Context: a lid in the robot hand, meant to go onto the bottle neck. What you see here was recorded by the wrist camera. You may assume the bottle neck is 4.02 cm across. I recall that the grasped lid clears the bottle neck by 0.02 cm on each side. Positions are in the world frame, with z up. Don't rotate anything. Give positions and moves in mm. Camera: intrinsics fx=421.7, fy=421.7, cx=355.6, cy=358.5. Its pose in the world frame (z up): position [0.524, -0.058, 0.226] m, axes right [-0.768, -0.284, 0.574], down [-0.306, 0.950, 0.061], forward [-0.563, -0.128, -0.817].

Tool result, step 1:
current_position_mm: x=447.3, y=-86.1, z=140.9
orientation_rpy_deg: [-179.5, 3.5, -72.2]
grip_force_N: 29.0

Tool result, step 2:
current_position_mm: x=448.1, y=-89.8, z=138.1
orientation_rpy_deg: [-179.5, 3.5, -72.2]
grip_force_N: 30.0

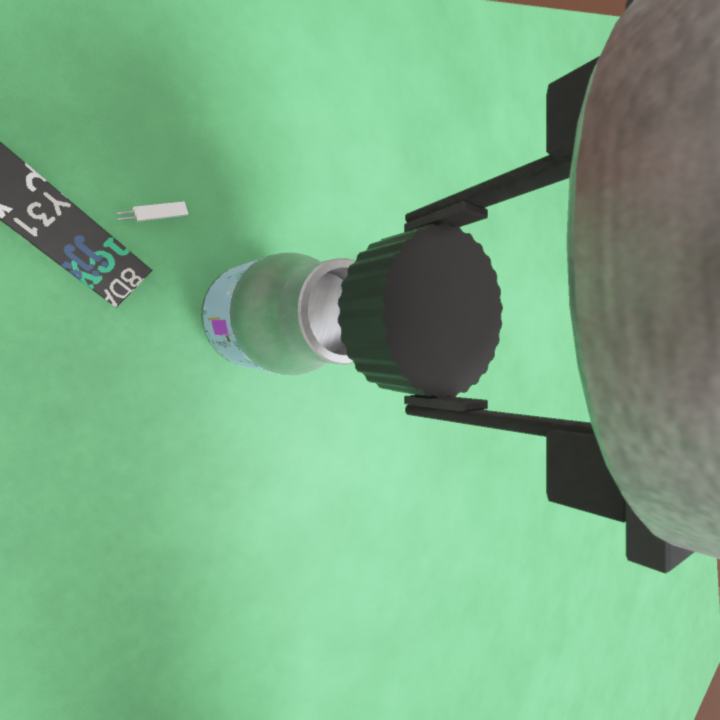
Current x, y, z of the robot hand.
x=448.1, y=-89.8, z=138.1

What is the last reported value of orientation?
[-179.5, 3.5, -72.2]

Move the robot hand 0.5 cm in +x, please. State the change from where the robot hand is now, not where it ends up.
x=5.0, y=0.0, z=0.0
